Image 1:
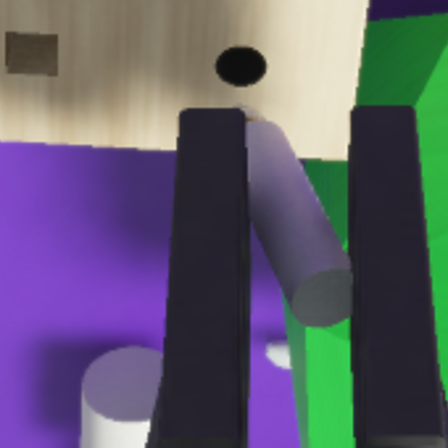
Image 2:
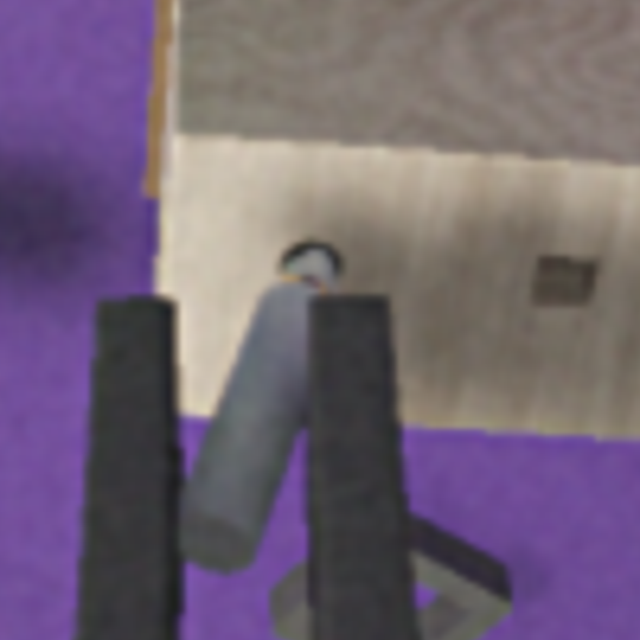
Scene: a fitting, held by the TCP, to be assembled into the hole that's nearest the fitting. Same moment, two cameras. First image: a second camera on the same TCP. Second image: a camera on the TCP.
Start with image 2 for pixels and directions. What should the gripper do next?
Swing the fitting's tail end 16° right and 4° towards the camera, pivoting on its tip. Shift the fitting 1 mm left and 3 mm away from the camera. Then guide it straight in.
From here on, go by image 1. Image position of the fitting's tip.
x=237, y=113
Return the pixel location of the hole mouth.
x=241, y=66
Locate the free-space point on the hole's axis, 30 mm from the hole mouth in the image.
x=235, y=281
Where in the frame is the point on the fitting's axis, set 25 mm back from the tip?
x=311, y=266
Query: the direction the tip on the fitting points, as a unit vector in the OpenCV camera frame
[-0.26, -0.57, 0.78]
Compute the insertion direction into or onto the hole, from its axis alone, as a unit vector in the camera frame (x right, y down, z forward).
[0.01, -0.67, 0.74]
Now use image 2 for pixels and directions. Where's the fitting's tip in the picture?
x=317, y=259
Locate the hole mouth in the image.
x=310, y=266
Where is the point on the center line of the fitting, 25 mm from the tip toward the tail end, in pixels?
x=229, y=496
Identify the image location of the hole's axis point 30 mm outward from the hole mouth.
x=324, y=535
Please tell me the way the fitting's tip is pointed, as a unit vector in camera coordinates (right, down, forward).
[0.29, -0.71, 0.65]
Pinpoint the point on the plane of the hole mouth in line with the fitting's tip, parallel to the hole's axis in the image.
x=316, y=233
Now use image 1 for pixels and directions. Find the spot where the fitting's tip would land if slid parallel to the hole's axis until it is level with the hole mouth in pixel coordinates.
x=238, y=92
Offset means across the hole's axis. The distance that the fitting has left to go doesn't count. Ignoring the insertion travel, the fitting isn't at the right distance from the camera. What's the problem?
It's too far from the camera.
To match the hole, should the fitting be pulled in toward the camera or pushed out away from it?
Pulled in
